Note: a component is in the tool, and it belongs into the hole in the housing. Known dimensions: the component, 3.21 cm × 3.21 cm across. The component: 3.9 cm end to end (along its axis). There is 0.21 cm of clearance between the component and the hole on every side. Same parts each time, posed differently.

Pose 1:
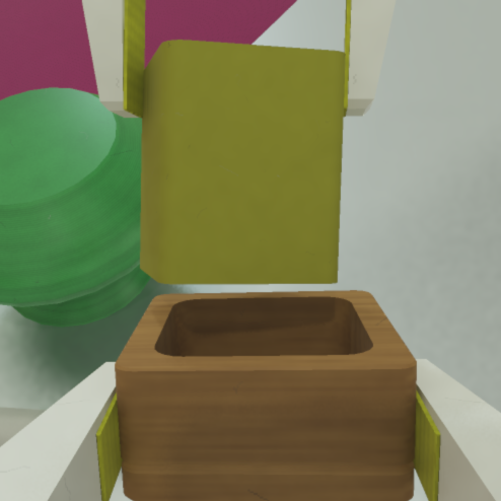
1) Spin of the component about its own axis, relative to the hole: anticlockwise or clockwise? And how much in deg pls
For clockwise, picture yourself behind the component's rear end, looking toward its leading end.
17 degrees anticlockwise
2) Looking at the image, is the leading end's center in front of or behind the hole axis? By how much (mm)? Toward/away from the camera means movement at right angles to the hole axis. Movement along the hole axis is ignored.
6 mm behind
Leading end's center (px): (231, 274)
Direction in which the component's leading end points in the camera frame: [-0.02, 1.00, 0.08]
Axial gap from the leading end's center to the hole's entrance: 8 mm

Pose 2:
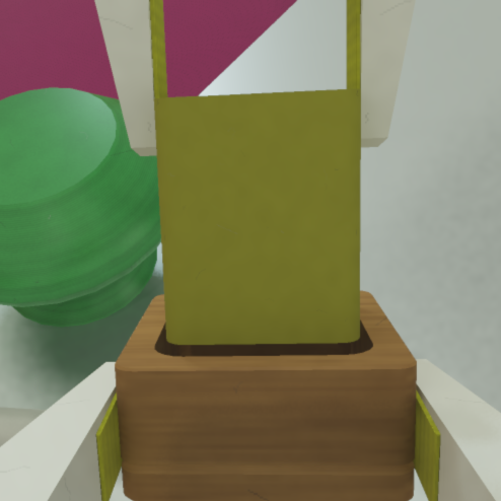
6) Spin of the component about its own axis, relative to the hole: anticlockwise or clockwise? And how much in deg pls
0 degrees
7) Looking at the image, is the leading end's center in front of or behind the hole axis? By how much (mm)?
0 mm
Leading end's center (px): (261, 316)
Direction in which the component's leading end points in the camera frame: [0.04, 0.98, 0.20]
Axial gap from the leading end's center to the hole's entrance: 1 mm
